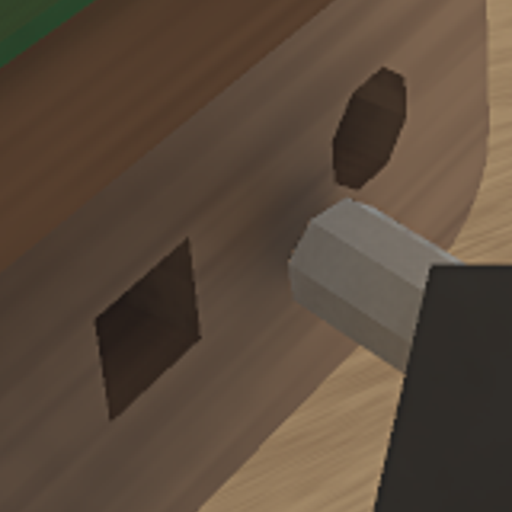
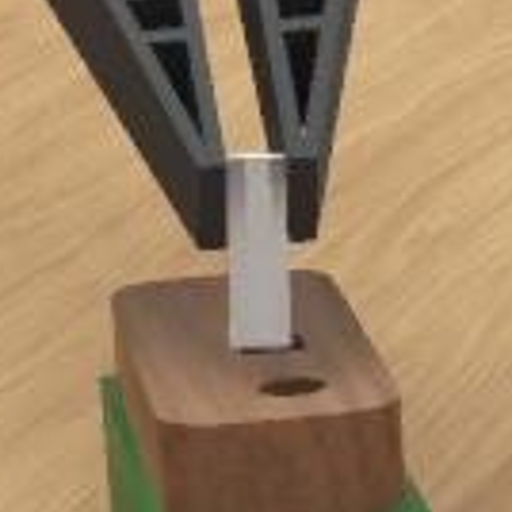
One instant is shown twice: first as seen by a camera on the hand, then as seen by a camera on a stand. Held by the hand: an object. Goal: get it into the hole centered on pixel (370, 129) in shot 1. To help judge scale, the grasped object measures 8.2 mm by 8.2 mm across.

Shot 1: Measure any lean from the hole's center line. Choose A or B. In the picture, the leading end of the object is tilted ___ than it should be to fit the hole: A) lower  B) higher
B
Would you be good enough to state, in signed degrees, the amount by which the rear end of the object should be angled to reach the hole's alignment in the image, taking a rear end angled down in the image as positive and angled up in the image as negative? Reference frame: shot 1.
-6°
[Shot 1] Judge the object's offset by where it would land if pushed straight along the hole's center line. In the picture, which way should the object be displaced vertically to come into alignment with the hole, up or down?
Up
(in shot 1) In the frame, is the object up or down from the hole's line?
It's down from the line in the frame.
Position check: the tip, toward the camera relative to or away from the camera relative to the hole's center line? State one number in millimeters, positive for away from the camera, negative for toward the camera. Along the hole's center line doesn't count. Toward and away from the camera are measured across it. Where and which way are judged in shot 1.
-4.7
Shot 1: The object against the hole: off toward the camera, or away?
toward the camera
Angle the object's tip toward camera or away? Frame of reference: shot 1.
toward
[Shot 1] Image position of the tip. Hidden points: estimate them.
(329, 250)
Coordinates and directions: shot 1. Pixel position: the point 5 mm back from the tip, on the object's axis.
(375, 280)
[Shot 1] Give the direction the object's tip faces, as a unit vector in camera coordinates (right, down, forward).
[-0.73, -0.32, 0.61]
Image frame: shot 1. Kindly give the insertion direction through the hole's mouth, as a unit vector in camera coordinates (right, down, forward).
[-0.85, -0.28, 0.45]
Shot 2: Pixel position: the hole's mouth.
(292, 387)
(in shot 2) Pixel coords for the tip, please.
(261, 347)
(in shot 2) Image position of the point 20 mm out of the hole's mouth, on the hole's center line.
(282, 244)
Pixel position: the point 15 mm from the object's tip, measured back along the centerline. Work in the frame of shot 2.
(257, 239)
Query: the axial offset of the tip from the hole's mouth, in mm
3.4
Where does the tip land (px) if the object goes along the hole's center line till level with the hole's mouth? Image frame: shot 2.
(262, 371)
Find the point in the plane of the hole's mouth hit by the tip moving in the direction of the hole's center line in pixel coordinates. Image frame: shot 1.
(291, 233)
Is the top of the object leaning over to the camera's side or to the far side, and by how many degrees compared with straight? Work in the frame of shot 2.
To the far side, 12 degrees.
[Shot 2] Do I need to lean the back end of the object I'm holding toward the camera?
Yes.
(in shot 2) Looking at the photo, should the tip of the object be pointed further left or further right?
It should be pointed further right.
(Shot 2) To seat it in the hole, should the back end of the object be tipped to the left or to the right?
left
